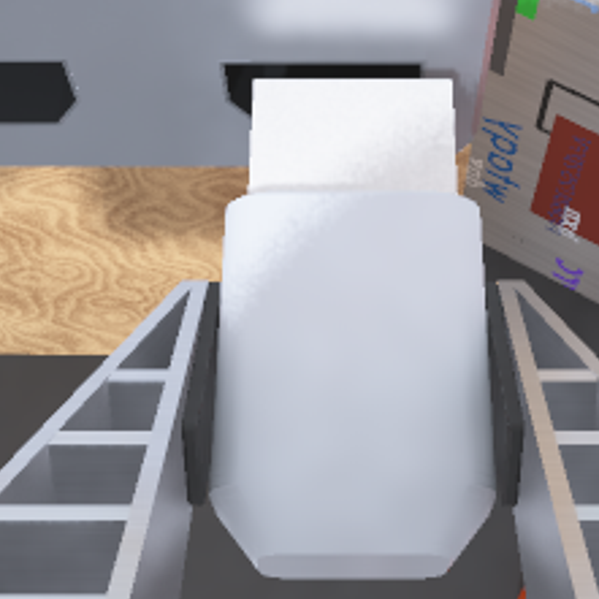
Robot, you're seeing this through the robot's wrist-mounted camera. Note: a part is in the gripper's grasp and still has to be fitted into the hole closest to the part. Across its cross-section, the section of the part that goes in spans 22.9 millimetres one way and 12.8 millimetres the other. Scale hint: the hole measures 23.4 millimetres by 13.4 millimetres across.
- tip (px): [352, 108]
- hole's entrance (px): [323, 94]
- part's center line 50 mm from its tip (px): [352, 527]
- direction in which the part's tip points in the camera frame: [0.00, -0.88, 0.48]
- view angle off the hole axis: 56 degrees
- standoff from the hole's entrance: 3.3 mm
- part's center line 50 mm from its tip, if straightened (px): [351, 527]
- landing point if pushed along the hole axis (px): [352, 85]
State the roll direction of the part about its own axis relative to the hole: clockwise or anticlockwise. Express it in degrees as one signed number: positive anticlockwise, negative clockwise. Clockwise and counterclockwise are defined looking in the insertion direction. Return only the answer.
0
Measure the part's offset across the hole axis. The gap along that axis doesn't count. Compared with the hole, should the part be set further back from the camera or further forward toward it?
Further back
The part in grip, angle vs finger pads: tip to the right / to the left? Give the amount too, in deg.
0 degrees
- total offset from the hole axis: 4.1 mm
